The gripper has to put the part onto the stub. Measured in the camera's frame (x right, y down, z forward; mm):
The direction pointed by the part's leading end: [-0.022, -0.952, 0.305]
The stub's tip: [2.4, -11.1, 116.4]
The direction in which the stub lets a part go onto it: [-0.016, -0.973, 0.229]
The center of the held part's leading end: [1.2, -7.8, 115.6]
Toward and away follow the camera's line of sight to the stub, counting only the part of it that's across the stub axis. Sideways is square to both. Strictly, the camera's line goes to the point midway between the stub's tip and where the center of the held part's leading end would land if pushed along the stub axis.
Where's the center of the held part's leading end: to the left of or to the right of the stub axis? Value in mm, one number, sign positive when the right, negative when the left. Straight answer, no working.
-1.2
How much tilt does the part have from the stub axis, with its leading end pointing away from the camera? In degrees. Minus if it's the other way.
5
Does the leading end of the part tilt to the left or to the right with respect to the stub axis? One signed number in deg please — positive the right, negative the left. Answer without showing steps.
0
